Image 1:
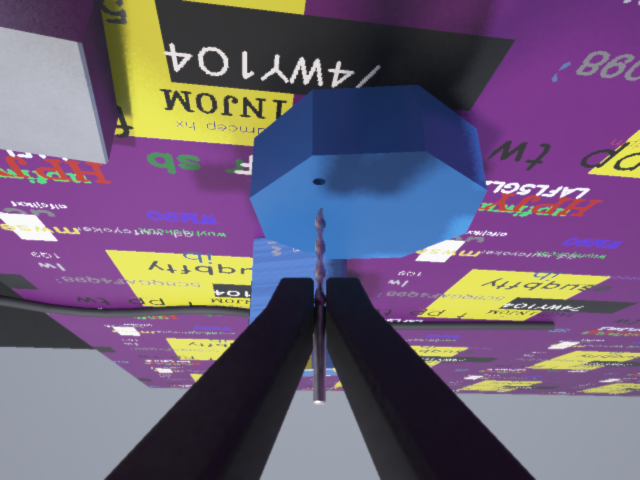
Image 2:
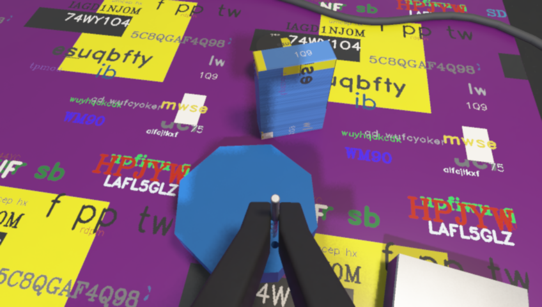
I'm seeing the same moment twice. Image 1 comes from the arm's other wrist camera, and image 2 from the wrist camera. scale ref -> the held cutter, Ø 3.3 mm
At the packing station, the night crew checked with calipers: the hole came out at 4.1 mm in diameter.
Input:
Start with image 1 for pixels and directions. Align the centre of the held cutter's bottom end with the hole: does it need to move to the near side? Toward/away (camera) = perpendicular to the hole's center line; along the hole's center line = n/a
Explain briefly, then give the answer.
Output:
Image 1: leading end at [320, 210], hole at [319, 181]
Image 2: leading end at [274, 234], hole at [274, 244]
Let g be the gap along the axis, d the offset away from image 1's camera, and s the offset to the right in image 1
s ≈ 0.5 mm
In image 1 it looks 9.0 mm out along the axis: 0.85 g + 0.53 d = 9.0
In image 2 it looks 4.9 mm out along the axis: 0.29 g + 0.96 d = 4.9
Solving: g = 9.1 mm, d = 2.3 mm
Answer: Yes
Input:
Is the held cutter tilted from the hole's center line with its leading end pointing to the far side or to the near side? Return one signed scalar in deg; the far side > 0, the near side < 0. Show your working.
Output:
If it were straight, the held cutter would be seen about 62° from end-on
It's seen about 56° from end-on
Its tail end leans 62 - 56 = 6° to the near side, so its leading end points to the far side
Answer: 6
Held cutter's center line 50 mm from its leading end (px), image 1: [319, 373]
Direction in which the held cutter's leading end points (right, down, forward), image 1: [0.01, -0.86, 0.50]
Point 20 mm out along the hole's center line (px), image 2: [275, 232]
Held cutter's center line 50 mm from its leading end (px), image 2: [275, 204]
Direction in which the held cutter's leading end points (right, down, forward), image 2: [0.00, 0.44, 0.90]
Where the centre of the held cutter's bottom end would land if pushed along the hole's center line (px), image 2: [274, 240]
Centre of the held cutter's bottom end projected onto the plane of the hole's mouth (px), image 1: [320, 185]
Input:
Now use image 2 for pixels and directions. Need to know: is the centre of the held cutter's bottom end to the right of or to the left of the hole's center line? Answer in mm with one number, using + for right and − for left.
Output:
-0.5
